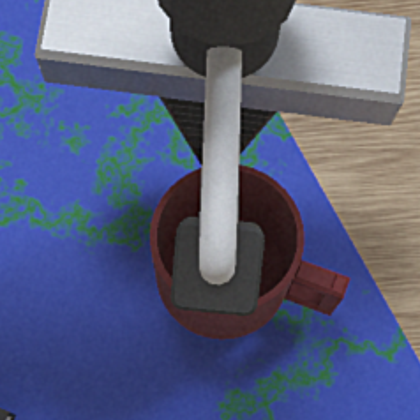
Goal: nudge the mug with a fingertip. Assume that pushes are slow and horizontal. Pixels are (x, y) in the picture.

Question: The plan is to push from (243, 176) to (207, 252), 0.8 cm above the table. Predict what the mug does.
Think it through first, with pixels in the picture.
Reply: In the picture, it goes mostly down.
The center of mass is at (234, 263). Projected to the push's height, it's at (232, 274).
The push's line passes left of the center of mass.
Pushing down, left of the center of mass, turns it counterclockwise.
Answer: It slides, and turns counterclockwise by about 20° (seen from above).
